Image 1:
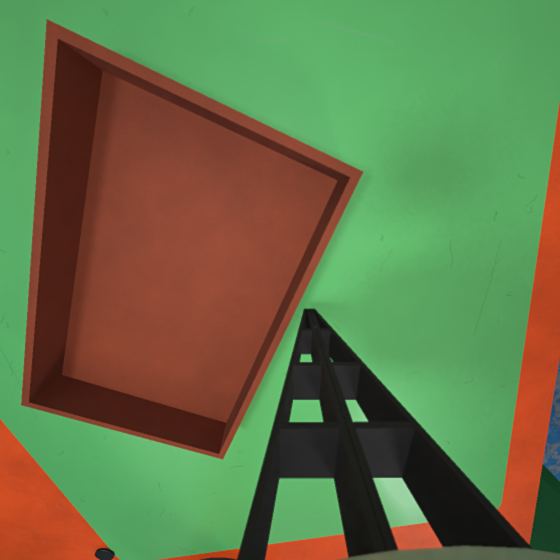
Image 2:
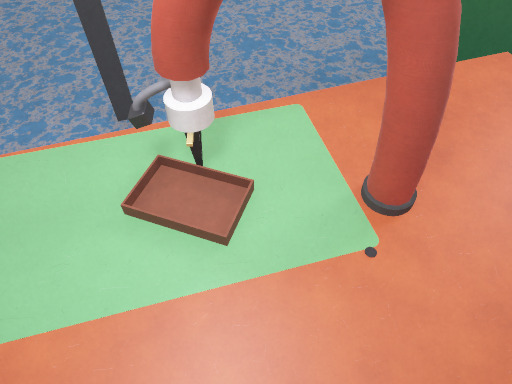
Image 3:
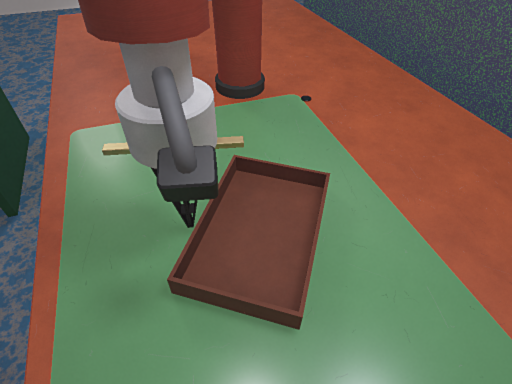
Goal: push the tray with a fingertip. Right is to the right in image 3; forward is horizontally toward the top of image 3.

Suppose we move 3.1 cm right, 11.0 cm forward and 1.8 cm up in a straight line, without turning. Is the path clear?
Yes
